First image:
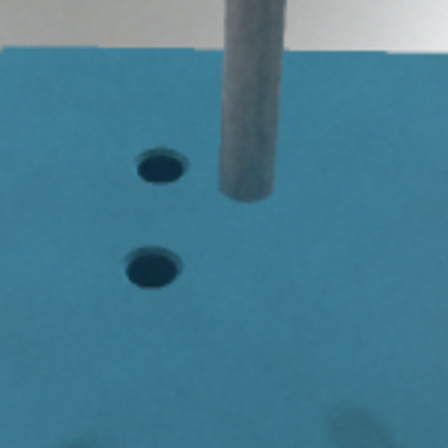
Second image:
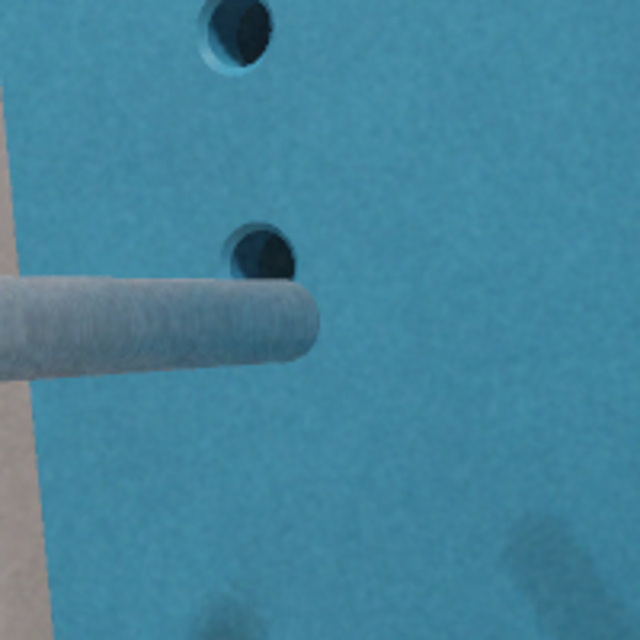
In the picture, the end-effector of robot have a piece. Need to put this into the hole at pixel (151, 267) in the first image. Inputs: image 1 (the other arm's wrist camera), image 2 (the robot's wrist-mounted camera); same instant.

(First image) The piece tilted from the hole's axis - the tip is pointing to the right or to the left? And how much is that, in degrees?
left, 0.7°
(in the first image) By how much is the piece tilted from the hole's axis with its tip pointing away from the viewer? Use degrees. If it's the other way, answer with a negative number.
-2.6
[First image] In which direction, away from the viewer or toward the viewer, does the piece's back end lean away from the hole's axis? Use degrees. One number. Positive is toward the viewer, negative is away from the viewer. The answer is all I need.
-2.6
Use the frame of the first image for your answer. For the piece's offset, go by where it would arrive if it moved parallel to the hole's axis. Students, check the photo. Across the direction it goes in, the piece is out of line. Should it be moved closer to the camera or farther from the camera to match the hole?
Farther
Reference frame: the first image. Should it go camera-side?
No.
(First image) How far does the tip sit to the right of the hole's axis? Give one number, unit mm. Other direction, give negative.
12.4
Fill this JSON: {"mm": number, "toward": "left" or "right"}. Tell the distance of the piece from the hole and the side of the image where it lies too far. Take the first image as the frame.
{"mm": 12.4, "toward": "right"}
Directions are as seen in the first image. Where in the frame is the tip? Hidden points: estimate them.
[246, 186]
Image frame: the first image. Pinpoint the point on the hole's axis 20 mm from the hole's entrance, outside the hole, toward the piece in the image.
[149, 151]
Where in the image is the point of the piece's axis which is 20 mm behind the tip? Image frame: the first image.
[253, 46]
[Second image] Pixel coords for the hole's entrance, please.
[257, 267]
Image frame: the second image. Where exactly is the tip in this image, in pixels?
[283, 321]
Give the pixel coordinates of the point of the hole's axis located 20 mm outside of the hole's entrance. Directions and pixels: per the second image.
[144, 274]
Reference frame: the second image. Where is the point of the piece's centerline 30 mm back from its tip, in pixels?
[76, 326]
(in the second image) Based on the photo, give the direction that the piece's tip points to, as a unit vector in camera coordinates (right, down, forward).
[0.52, 0.00, 0.85]
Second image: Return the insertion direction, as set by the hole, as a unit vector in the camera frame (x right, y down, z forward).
[0.52, -0.04, 0.85]
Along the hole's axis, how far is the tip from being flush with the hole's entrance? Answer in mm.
18.7 mm
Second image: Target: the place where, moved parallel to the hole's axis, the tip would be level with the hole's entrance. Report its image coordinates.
[379, 309]
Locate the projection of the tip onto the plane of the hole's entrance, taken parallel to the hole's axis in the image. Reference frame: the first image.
[242, 295]
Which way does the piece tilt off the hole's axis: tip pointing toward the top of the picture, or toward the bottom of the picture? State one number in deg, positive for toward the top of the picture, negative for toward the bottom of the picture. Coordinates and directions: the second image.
-2.6
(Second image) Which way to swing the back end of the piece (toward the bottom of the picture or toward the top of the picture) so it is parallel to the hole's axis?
down
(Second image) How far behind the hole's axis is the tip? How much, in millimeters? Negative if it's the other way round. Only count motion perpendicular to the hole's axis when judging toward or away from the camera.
-12.5
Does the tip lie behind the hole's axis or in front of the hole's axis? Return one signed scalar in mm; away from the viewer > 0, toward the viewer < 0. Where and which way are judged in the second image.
-12.5
